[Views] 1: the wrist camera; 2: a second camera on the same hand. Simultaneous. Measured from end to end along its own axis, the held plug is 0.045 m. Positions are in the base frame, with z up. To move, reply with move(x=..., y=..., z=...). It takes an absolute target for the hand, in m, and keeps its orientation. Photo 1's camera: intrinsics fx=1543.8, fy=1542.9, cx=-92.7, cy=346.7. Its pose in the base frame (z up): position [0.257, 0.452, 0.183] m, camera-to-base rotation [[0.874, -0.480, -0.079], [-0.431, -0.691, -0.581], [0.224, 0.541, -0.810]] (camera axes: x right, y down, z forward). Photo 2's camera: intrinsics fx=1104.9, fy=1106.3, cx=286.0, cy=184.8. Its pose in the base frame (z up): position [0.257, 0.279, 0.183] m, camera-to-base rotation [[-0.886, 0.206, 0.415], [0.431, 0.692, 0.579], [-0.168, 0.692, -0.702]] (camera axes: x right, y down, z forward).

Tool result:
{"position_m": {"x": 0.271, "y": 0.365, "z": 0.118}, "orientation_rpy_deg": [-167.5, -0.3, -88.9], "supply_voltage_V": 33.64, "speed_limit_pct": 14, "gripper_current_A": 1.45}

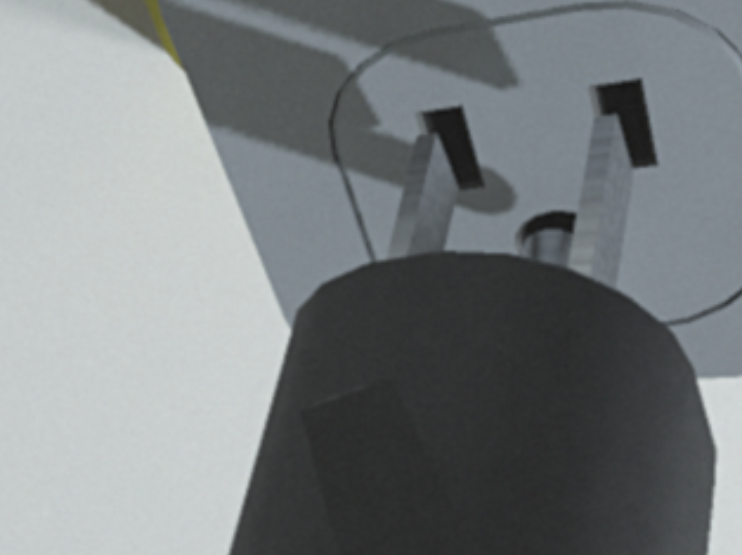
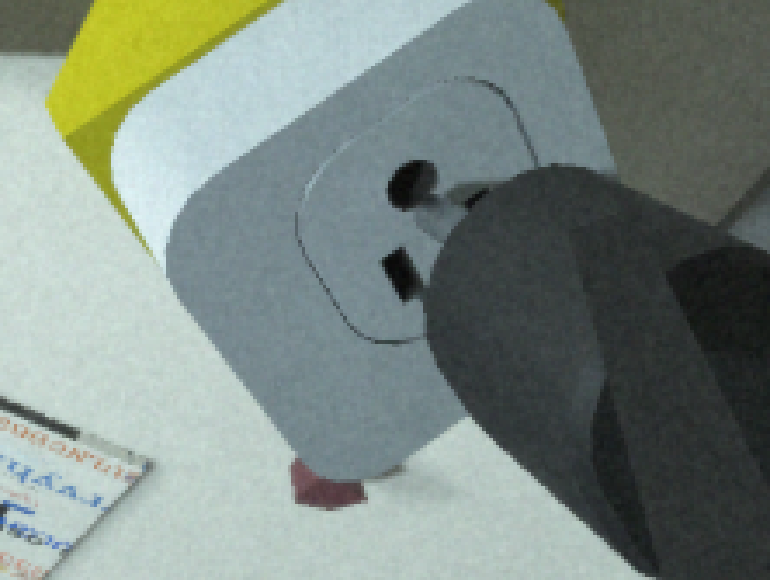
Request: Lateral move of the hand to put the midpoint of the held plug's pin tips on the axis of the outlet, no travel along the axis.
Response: move(x=0.271, y=0.363, z=0.118)
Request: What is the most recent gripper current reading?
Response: 1.45 A
